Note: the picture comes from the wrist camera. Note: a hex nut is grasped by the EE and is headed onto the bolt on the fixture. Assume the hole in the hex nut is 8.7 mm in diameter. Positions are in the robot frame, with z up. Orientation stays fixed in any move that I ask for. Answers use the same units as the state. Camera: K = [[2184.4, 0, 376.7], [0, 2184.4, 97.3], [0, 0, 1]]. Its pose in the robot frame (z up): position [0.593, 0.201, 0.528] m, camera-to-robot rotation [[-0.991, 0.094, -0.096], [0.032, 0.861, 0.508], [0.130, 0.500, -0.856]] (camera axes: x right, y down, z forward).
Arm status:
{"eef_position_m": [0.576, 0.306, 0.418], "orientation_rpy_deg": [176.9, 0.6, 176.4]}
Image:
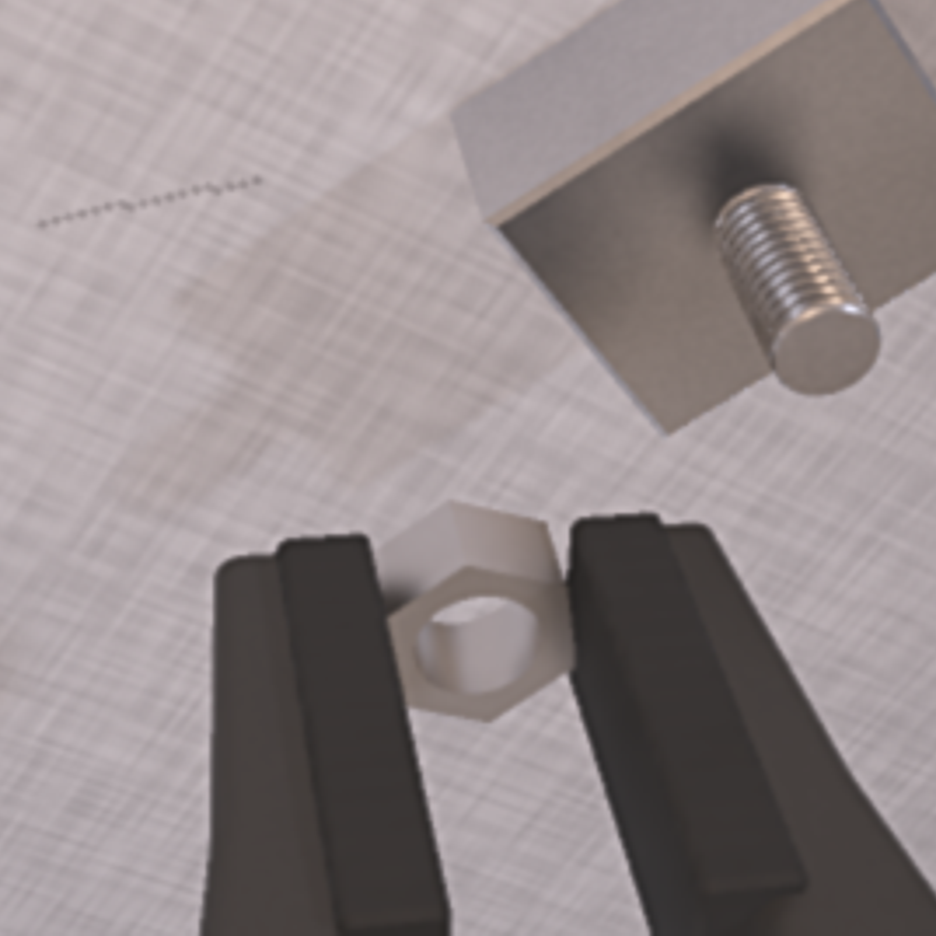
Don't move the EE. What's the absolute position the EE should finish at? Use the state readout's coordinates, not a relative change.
[0.576, 0.306, 0.418]
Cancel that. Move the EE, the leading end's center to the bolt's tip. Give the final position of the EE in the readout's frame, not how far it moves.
[0.550, 0.291, 0.416]
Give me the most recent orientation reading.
[176.9, 0.6, 176.4]
